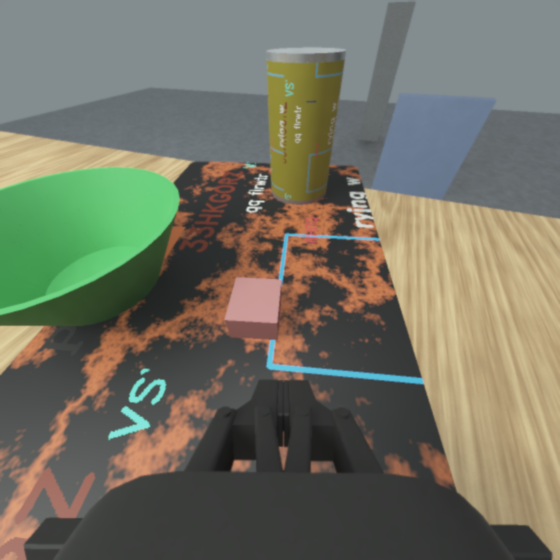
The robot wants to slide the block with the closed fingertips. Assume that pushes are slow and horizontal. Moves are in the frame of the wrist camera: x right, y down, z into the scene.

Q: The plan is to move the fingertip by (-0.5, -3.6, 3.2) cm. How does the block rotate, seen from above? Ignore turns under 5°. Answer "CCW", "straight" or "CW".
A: CCW

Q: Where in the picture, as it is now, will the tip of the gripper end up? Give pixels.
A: (274, 312)
